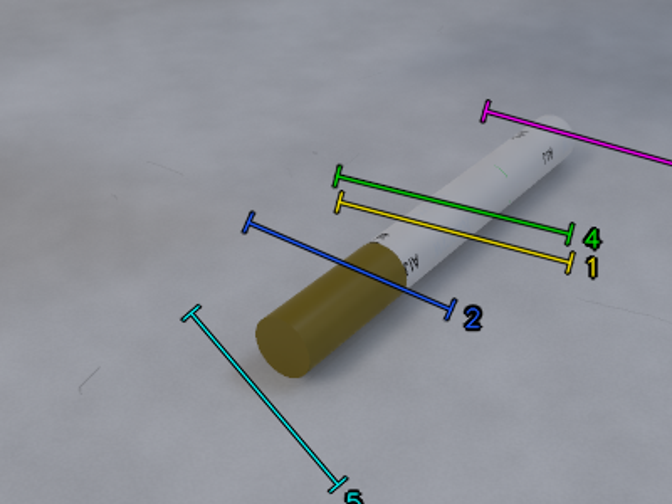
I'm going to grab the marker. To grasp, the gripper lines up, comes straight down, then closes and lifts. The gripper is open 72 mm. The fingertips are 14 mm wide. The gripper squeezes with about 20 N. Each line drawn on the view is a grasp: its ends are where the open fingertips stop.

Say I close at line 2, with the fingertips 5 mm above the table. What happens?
It's held firmly, and lifts cleanly.
